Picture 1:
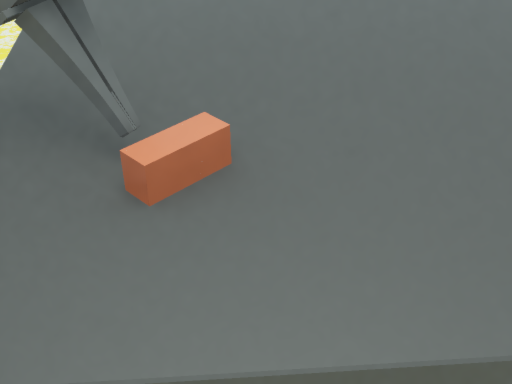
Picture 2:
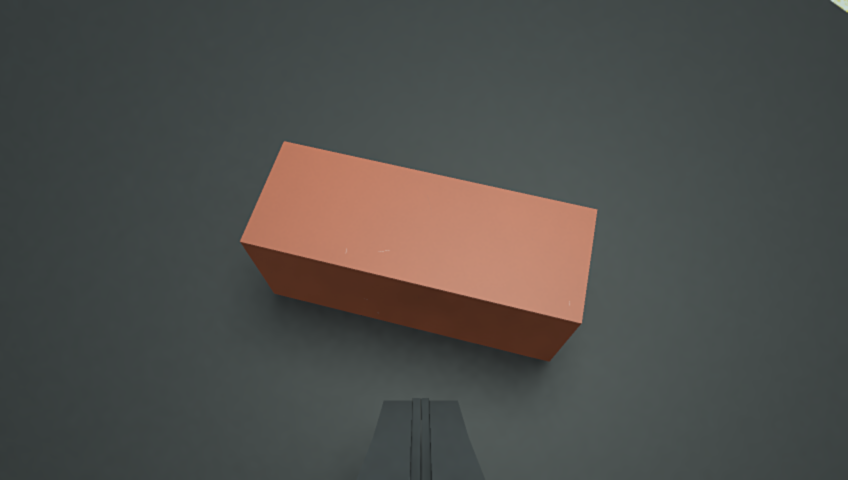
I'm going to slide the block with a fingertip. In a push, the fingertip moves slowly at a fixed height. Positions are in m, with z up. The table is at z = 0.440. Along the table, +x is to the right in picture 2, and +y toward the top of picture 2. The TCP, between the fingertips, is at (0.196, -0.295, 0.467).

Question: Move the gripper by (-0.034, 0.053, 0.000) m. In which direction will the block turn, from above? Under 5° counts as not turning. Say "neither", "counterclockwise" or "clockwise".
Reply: clockwise
